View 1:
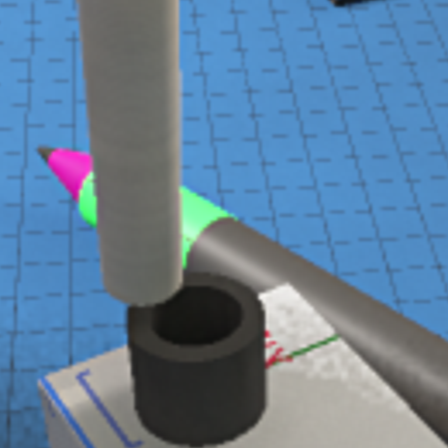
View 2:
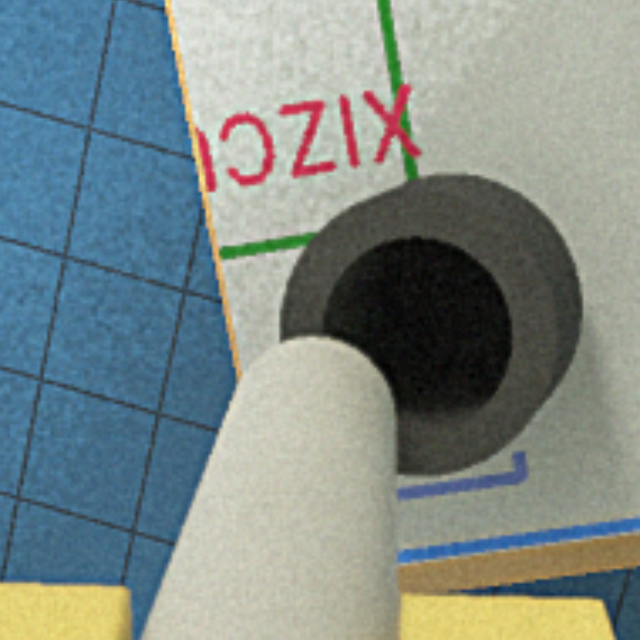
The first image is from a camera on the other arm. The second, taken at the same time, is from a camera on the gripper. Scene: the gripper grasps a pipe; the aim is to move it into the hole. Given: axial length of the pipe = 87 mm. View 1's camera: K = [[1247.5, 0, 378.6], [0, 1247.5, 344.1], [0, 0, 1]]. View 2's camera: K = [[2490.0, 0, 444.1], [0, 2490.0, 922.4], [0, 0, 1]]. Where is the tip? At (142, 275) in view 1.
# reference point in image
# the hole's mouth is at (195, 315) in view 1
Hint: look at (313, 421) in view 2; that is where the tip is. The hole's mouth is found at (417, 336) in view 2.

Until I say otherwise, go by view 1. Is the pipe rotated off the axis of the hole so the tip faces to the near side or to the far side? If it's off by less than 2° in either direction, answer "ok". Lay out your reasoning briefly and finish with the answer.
If it were straight, the pipe would be seen about 52° from end-on
It's seen about 42° from end-on
Its rear end leans 52 - 42 = 10° to the near side, so its tip points to the far side
So: far side

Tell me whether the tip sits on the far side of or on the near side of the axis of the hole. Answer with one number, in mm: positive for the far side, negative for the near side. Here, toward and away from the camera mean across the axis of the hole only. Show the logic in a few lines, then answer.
Tip at (142, 275), hole at (195, 315)
Gap along the axis ≈ 3.2 mm
Pushed straight in, it lands at (144, 296)
Its miss has a component of 22.8 px to the far side
Scale that way ≈ 5.32 px/mm
Offset = 22.8 / 5.32 = 4.3 mm
So: 4.3
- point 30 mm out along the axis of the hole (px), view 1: (179, 91)
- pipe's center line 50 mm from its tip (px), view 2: (277, 629)
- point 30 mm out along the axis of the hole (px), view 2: (312, 416)
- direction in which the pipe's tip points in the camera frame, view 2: [-0.02, -0.35, 0.94]
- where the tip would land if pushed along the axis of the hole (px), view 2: (324, 412)
